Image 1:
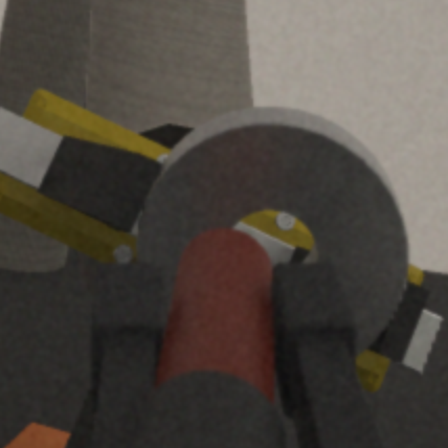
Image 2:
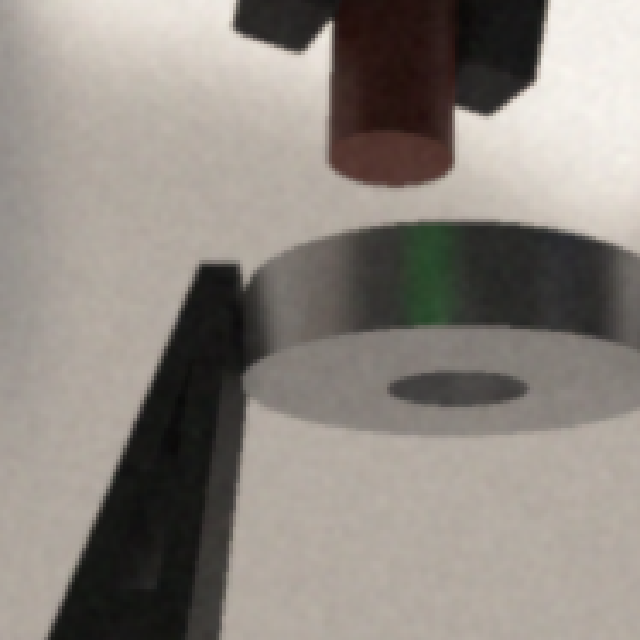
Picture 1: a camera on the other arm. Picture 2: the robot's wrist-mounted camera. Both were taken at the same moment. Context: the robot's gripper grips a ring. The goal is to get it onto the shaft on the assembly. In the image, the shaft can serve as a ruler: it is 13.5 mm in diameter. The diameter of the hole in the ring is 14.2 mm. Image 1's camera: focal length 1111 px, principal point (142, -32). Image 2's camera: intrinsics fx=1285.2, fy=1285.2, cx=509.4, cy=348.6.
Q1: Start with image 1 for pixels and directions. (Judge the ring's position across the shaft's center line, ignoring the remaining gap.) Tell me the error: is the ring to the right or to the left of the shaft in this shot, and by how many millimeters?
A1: To the right, 6.6 millimeters
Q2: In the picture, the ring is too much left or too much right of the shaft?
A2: Too much right
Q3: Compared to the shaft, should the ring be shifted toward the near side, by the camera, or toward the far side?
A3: Toward the near side, 2.7 mm.
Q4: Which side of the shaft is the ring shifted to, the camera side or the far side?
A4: The far side, 2.7 mm.
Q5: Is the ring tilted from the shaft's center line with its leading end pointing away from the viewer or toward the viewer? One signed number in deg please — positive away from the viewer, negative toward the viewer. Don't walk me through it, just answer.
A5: 0
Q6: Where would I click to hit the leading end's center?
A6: (270, 254)
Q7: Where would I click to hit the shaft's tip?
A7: (225, 273)
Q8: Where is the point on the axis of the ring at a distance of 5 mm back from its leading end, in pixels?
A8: (271, 242)
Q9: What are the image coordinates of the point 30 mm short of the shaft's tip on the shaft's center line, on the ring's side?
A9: (232, 203)
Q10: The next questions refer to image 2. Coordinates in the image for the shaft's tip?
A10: (390, 161)
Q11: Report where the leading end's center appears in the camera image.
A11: (458, 297)
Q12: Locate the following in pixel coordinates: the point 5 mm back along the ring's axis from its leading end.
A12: (458, 344)
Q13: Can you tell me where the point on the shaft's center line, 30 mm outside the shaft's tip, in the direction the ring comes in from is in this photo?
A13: (384, 439)
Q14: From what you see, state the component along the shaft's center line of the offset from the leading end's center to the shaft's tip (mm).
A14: 15.1
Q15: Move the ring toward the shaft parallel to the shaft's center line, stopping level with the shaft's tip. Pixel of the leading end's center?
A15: (458, 162)
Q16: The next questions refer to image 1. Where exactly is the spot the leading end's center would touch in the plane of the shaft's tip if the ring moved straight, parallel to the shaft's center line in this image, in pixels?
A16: (271, 294)
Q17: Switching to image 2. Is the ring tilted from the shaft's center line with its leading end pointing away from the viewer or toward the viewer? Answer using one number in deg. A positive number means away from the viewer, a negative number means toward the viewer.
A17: -1
